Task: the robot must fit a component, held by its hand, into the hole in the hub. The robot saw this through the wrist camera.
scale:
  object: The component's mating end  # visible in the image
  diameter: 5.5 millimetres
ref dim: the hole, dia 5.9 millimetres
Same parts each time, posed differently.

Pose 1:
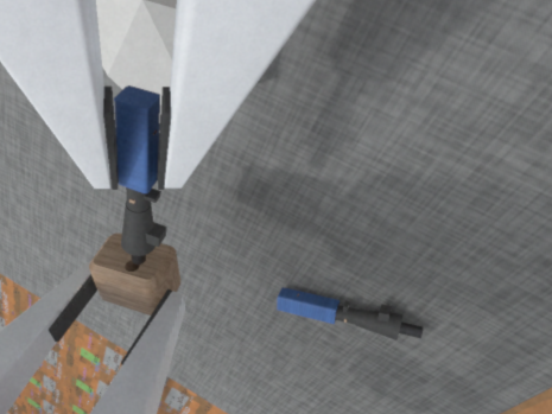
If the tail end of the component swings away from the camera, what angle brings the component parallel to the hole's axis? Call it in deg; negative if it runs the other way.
4
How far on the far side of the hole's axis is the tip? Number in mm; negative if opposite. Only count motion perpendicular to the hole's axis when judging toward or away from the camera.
-1.5
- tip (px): (138, 259)

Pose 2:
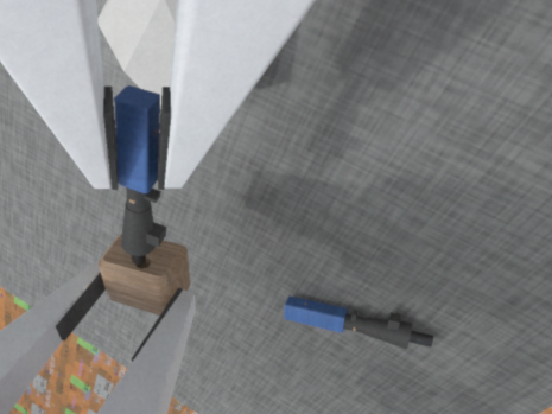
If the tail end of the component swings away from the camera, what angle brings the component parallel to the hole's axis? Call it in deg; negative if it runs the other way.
6
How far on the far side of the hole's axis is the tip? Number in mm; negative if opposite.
0.3
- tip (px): (138, 259)

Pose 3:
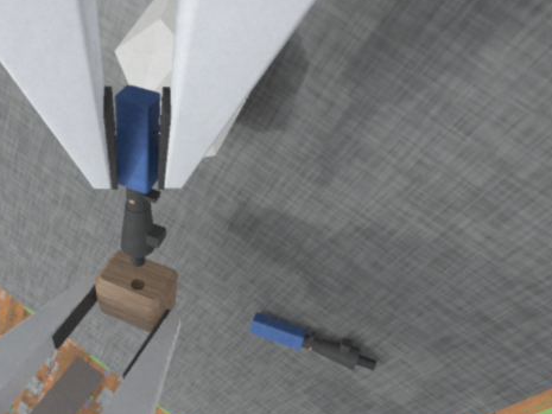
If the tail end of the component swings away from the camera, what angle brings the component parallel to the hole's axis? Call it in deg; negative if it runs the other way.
0
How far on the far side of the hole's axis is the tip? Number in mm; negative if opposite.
-4.7
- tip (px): (138, 261)

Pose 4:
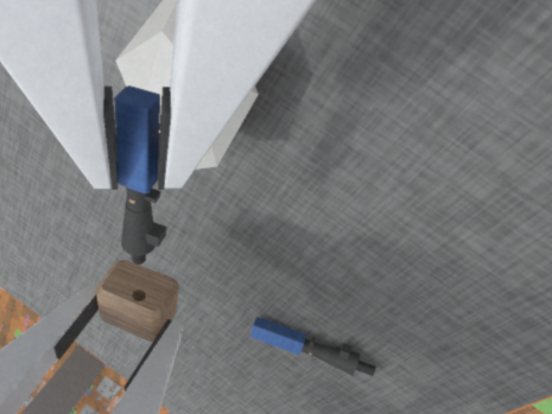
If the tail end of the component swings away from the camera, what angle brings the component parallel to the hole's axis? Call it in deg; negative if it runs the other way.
0
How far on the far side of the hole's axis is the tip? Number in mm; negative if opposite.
0.0
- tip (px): (138, 259)

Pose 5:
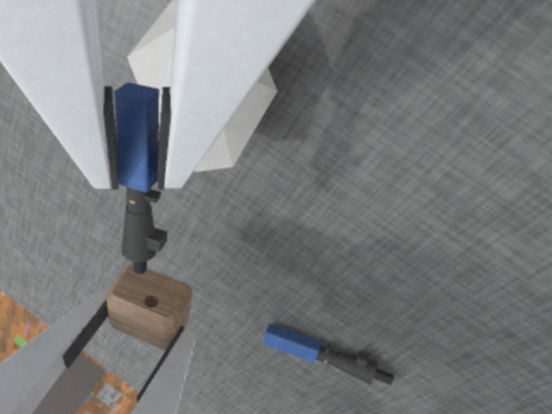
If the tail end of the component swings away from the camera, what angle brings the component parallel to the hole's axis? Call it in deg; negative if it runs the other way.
-7
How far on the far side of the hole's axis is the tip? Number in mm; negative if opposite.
1.2
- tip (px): (139, 269)

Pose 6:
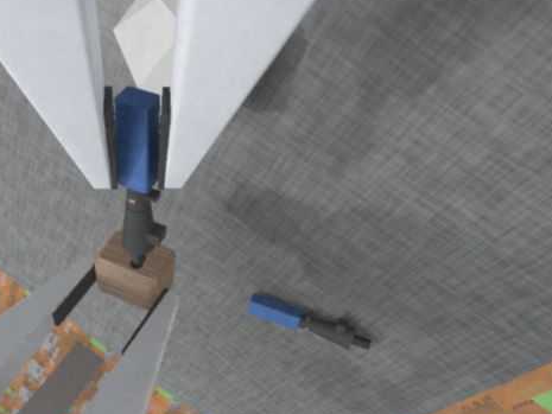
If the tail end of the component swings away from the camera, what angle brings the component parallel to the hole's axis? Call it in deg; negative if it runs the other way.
0
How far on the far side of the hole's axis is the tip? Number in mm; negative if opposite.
-11.0
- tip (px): (138, 258)

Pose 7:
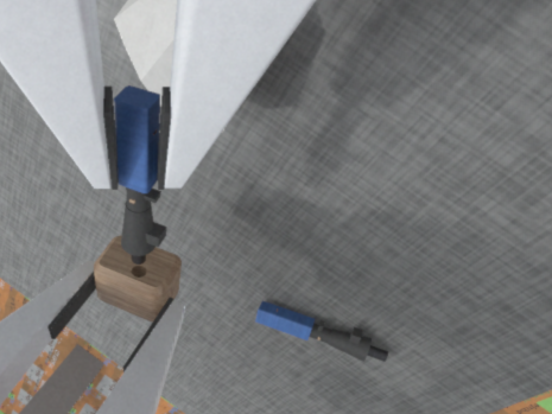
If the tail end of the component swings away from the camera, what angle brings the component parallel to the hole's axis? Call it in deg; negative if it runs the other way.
0
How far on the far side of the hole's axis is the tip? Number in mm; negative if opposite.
-0.1
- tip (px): (138, 259)

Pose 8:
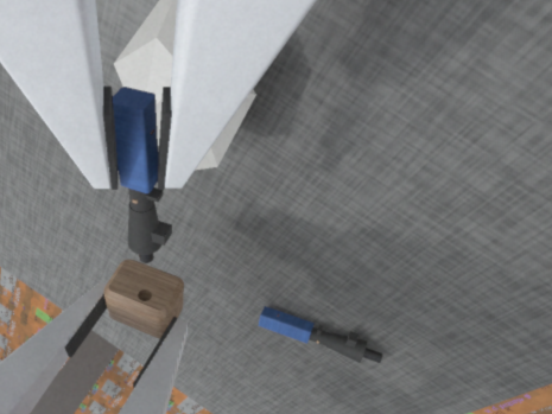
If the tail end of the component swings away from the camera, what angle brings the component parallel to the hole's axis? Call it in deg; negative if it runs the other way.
-2
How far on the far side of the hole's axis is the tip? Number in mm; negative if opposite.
-1.2
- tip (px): (146, 257)
